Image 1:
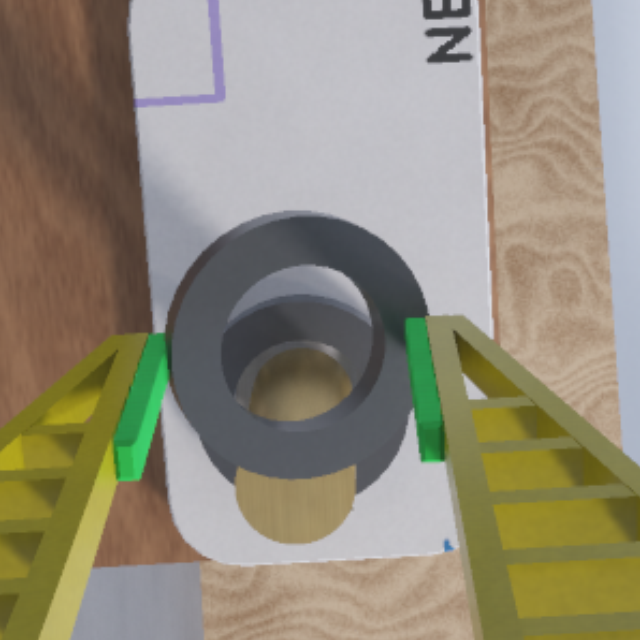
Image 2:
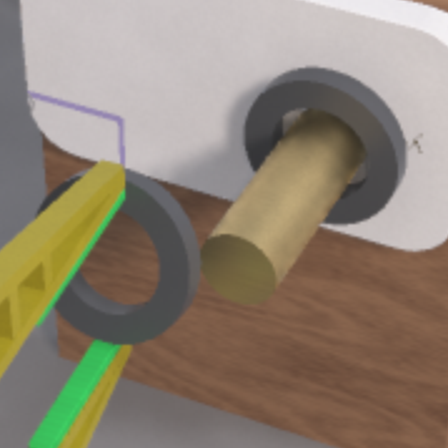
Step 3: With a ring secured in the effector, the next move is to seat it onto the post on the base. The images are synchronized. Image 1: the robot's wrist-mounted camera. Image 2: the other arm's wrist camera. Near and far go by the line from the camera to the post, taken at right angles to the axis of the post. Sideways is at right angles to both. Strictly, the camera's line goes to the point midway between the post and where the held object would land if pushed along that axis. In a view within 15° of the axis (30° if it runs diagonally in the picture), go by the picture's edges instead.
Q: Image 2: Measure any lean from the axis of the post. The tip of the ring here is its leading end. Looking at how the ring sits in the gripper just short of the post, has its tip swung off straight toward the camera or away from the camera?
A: Its tip has swung 14° away from the camera.
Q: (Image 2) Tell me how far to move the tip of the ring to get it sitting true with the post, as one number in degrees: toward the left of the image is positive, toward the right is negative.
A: 8°
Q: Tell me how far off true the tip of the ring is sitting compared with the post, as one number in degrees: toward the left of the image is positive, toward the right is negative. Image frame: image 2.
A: -8°
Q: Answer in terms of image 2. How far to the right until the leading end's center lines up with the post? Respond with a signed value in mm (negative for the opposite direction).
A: +17
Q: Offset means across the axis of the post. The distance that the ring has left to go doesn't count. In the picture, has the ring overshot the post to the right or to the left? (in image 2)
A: It has overshot to the left.
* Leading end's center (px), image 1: [293, 340]
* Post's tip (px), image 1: [295, 487]
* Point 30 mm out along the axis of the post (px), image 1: [287, 585]
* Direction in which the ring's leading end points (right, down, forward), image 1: [-0.29, -0.18, 0.94]
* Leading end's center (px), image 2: [121, 251]
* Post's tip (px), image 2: [237, 270]
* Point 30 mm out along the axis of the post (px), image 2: [156, 384]
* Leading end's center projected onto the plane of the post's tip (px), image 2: [135, 233]
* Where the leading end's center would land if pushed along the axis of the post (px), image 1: [294, 329]
